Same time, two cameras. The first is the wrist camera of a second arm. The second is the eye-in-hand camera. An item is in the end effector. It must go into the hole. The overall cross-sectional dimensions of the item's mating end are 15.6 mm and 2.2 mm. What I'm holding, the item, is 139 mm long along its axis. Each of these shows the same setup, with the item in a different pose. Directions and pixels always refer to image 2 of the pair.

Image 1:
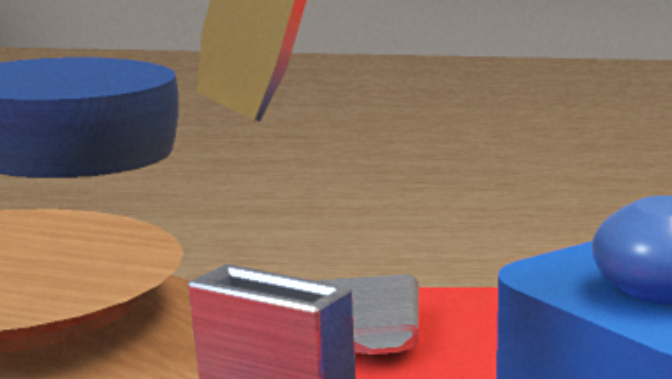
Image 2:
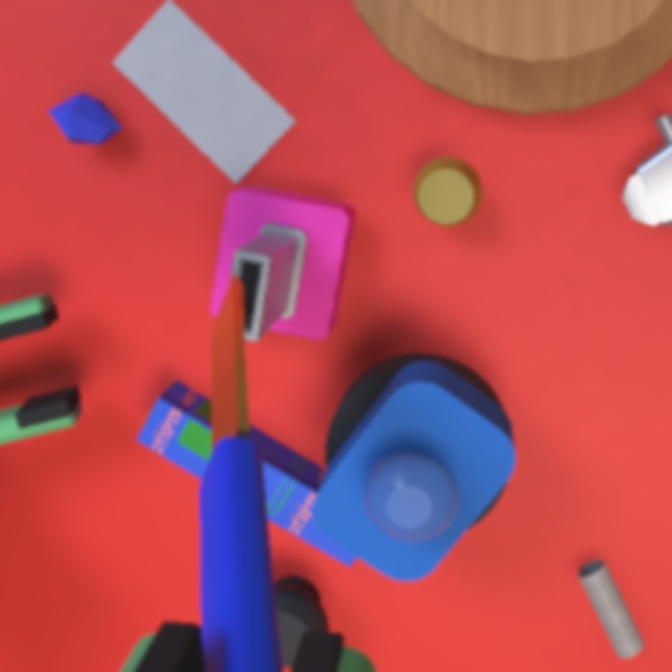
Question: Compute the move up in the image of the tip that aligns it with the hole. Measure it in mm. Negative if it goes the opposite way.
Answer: -4.8
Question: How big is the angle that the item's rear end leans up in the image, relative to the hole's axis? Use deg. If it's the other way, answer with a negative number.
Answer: -17
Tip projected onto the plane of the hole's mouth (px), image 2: (250, 278)

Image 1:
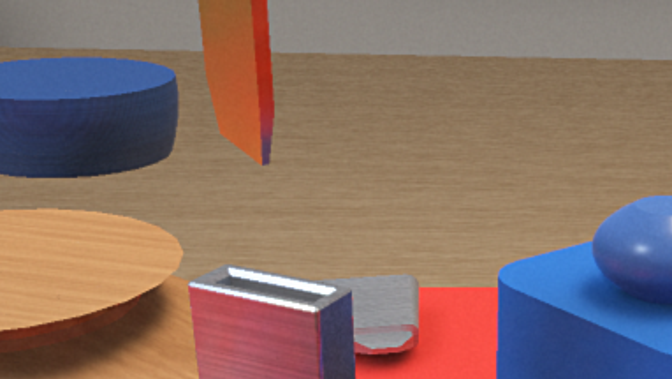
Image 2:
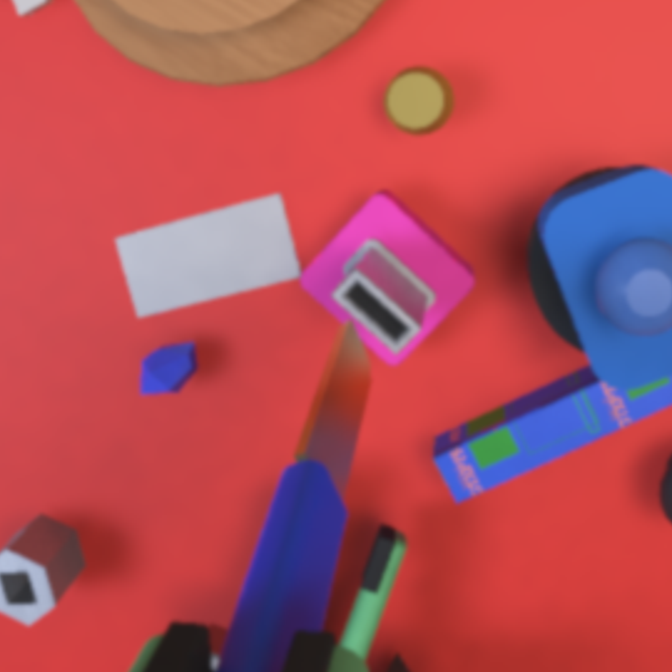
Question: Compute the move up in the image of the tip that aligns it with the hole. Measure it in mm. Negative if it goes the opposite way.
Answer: 2.7
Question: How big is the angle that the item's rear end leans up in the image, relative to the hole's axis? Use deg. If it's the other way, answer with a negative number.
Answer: -10
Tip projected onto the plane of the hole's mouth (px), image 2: (368, 322)
